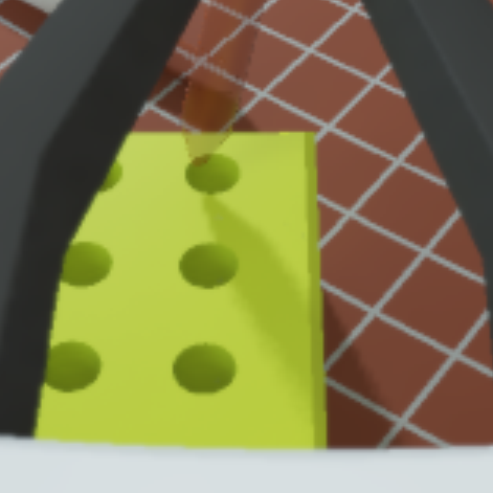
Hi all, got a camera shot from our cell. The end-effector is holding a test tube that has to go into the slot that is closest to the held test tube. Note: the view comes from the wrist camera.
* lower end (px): [196, 162]
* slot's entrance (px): [212, 173]
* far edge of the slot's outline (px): [210, 153]
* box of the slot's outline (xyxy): [184, 153, 240, 193]
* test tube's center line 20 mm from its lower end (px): [222, 59]
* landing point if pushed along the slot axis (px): [198, 174]
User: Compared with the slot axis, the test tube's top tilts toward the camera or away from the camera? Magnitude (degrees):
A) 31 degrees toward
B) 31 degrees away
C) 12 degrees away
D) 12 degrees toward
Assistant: C
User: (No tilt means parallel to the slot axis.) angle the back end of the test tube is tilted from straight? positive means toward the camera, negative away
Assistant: -12°
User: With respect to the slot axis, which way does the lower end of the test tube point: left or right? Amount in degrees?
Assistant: left, 16 degrees
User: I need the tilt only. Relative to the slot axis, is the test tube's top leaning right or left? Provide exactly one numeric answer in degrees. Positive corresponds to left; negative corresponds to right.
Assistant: -16
